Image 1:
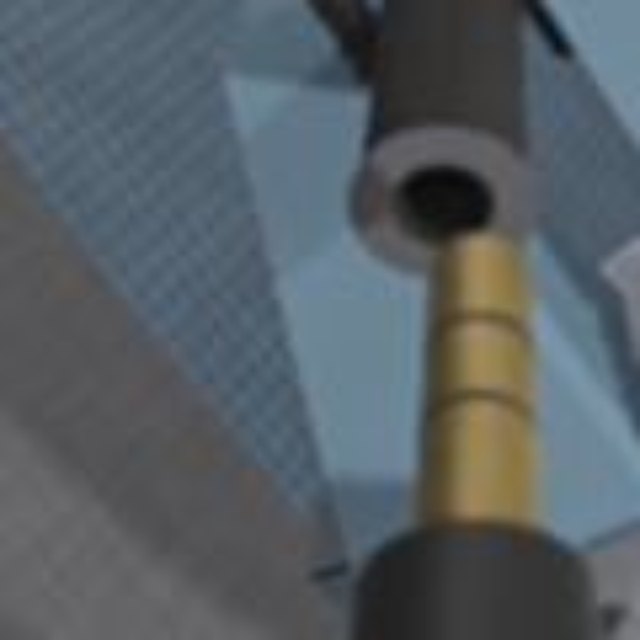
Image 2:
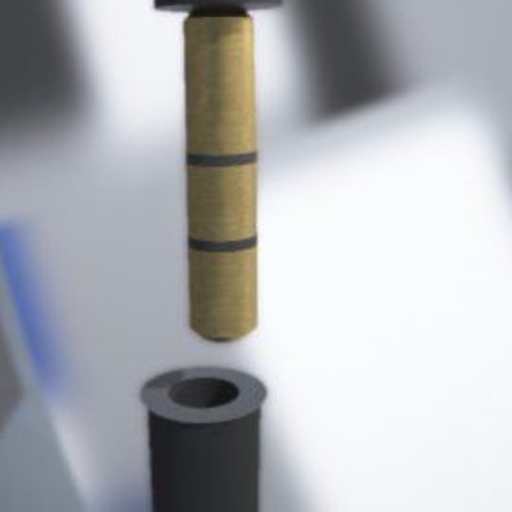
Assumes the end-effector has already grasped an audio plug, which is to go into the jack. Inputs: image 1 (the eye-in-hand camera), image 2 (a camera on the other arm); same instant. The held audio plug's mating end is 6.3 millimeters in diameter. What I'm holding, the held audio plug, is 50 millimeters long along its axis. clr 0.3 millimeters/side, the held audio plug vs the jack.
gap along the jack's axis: 7.0 mm
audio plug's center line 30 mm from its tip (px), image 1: (474,598)
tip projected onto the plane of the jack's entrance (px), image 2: (224,398)
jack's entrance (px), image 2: (203,392)
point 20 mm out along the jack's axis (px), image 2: (200,197)
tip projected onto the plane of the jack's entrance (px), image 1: (480,209)
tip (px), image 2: (223,333)
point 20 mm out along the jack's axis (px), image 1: (434,390)

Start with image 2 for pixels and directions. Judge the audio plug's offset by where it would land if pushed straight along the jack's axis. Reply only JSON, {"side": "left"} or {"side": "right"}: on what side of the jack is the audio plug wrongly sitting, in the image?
{"side": "right"}

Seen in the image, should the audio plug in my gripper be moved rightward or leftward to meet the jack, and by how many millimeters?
Leftward, 1.9 mm
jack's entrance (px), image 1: (442,205)
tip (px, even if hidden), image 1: (479,268)

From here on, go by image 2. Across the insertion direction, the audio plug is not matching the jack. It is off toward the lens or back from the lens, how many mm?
Toward the lens, 1.4 mm.
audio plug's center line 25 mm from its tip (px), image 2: (219,65)

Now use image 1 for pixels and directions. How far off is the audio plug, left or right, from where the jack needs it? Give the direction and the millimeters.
2.4 mm right

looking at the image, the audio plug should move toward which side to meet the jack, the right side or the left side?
the left side
